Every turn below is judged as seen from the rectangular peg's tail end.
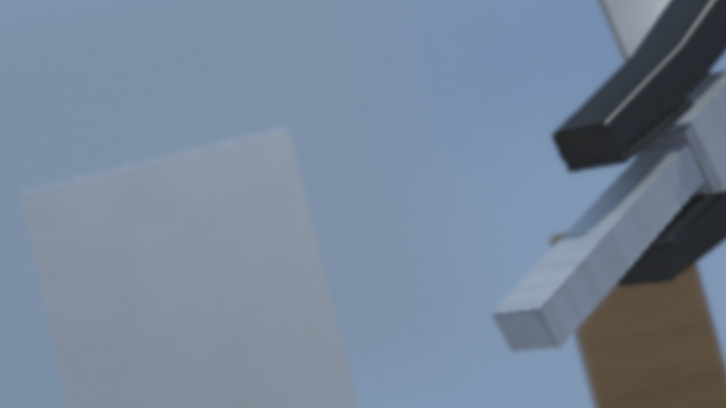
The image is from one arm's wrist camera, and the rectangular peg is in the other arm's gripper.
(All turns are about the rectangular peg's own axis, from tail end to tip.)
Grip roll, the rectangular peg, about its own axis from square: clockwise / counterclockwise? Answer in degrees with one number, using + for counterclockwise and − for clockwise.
0
